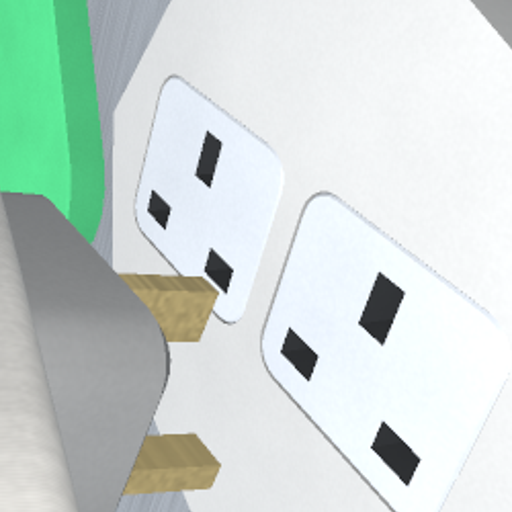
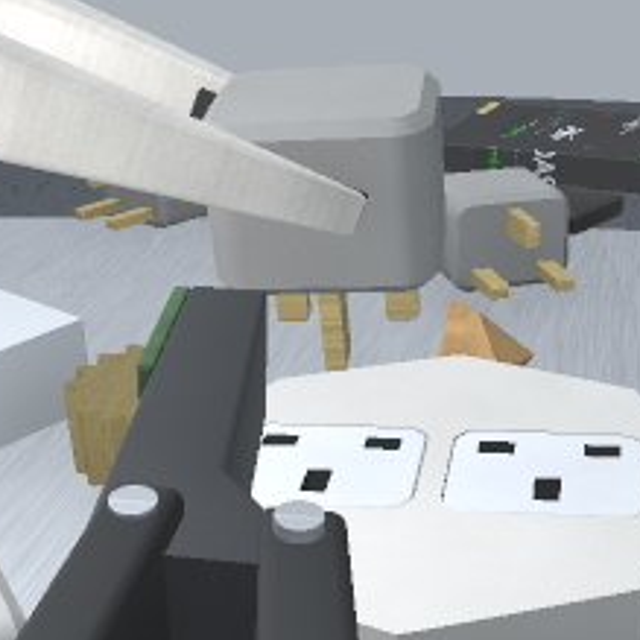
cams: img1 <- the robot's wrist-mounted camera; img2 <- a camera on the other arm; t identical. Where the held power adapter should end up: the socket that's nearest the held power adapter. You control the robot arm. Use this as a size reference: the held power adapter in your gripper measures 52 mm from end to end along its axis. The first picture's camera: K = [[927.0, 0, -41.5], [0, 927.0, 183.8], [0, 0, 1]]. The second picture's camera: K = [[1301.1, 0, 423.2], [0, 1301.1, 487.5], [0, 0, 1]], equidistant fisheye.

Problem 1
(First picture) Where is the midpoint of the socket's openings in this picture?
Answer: (364, 350)

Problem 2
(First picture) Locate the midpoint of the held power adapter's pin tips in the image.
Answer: (185, 354)

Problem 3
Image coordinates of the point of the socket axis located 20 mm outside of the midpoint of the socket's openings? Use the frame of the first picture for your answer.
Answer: (248, 367)

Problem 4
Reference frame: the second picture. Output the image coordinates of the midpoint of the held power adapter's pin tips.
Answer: (343, 340)

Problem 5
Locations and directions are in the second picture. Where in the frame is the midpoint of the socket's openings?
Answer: (323, 462)

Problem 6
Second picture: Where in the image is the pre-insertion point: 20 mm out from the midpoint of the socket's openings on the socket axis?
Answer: (317, 373)

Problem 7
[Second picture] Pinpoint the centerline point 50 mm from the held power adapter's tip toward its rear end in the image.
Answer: (320, 101)

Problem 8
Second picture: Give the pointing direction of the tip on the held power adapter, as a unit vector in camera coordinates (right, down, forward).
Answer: [0.05, 0.79, 0.61]

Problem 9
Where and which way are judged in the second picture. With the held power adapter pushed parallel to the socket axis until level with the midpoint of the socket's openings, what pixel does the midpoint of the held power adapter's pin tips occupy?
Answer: (349, 461)

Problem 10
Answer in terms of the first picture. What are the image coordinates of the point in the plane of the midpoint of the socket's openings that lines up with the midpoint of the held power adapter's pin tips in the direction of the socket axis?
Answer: (338, 333)

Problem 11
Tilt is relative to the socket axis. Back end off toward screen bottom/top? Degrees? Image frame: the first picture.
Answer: Toward screen top, 6°

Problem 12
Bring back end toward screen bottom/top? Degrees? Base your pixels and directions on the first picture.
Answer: Toward screen bottom, 6°

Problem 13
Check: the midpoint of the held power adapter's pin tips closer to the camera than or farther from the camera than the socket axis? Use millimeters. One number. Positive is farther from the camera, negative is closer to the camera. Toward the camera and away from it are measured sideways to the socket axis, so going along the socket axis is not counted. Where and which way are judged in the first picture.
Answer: +4.6

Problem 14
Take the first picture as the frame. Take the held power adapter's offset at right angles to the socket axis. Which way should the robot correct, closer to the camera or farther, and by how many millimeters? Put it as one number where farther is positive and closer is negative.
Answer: -4.6 mm

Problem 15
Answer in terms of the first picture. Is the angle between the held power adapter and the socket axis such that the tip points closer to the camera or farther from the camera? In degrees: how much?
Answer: farther, 7 deg

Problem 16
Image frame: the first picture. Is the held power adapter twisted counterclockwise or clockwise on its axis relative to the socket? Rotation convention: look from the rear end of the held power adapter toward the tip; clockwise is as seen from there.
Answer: counterclockwise

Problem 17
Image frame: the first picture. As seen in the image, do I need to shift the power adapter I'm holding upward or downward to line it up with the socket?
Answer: downward

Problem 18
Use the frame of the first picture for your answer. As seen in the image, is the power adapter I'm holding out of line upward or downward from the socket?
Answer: upward
